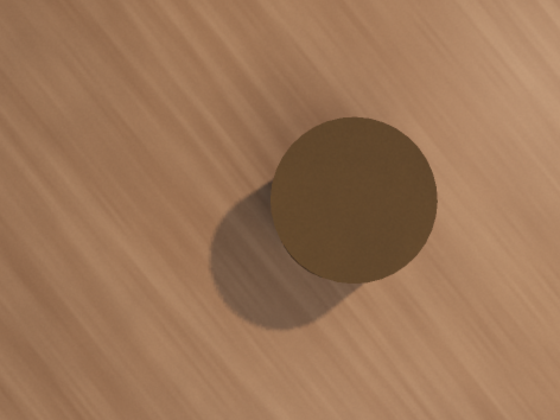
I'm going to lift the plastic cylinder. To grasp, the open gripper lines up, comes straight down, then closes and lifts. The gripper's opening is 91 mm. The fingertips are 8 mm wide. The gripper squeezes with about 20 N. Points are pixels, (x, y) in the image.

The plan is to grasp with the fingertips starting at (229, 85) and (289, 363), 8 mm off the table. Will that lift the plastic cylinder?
No.
